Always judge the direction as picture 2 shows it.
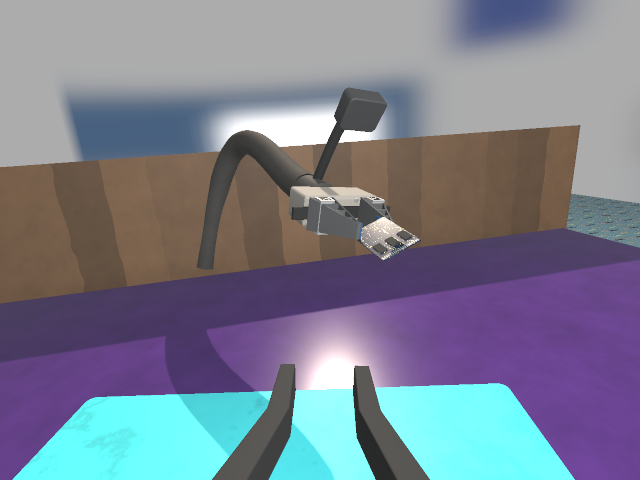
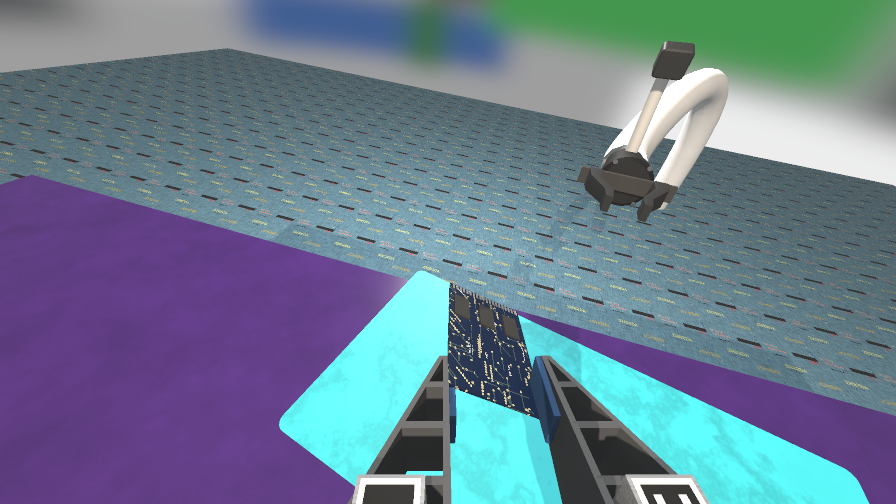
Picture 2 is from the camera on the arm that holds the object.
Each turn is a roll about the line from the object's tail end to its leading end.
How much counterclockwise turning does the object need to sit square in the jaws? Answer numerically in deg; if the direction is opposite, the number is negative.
27

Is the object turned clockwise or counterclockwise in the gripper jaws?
Clockwise
